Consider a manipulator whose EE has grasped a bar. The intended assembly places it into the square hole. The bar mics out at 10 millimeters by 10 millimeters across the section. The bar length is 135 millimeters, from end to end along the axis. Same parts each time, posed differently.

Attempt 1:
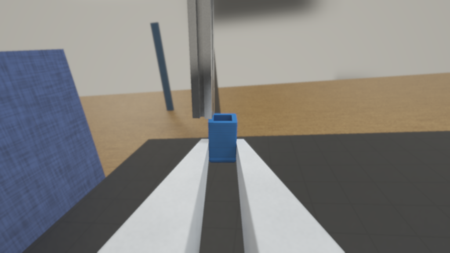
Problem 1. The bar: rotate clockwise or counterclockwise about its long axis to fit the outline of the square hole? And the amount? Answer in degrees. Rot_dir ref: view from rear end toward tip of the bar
counterclockwise, 6°

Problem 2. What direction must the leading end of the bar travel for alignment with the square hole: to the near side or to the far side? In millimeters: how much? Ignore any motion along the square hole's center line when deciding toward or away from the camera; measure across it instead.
far side, 4.4 mm

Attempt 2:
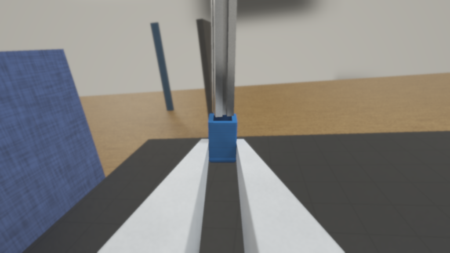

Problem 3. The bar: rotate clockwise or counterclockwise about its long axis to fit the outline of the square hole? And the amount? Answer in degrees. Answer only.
clockwise, 13°

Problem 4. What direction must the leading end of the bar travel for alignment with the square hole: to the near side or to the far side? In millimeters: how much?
far side, 0.1 mm

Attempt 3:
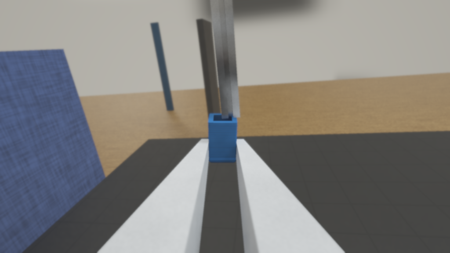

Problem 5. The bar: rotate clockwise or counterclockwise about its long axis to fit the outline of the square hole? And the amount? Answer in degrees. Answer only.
clockwise, 1°

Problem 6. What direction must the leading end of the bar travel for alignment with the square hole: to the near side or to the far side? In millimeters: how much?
near side, 3.0 mm

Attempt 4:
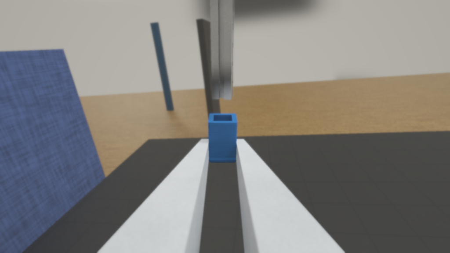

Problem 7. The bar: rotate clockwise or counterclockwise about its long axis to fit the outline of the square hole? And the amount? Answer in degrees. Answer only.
counterclockwise, 8°

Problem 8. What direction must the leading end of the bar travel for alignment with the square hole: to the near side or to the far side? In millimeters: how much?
far side, 0.1 mm

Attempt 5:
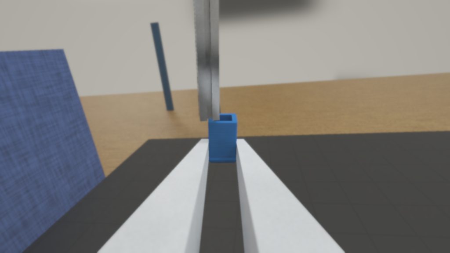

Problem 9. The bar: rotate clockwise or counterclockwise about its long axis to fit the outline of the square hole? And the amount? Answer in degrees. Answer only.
clockwise, 10°

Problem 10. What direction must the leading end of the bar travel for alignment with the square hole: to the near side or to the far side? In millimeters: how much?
far side, 4.5 mm

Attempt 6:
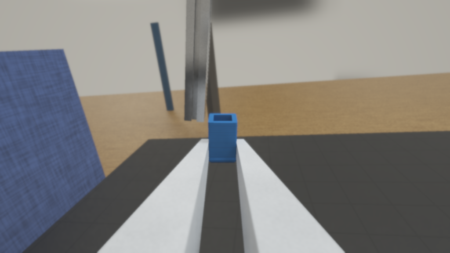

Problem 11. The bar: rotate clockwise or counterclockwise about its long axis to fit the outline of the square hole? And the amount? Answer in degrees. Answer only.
counterclockwise, 1°

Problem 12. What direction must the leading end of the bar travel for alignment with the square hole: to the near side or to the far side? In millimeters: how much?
far side, 4.1 mm

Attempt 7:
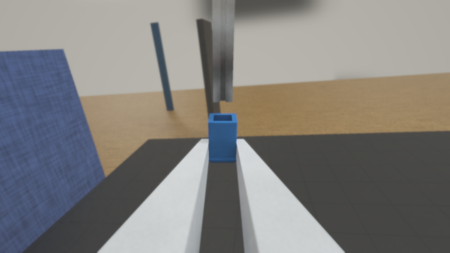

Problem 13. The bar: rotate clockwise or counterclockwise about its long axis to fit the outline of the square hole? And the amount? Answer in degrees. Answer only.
0°

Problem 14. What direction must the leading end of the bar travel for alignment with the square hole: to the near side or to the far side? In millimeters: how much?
0.0 mm

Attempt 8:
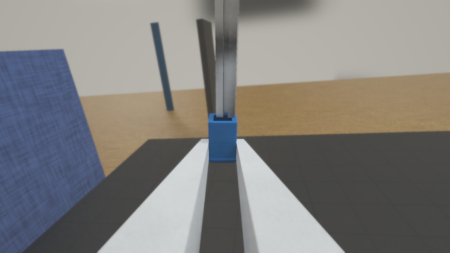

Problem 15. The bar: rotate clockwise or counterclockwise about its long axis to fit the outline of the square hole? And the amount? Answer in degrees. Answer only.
counterclockwise, 7°

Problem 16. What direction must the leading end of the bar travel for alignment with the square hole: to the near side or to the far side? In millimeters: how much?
near side, 1.3 mm
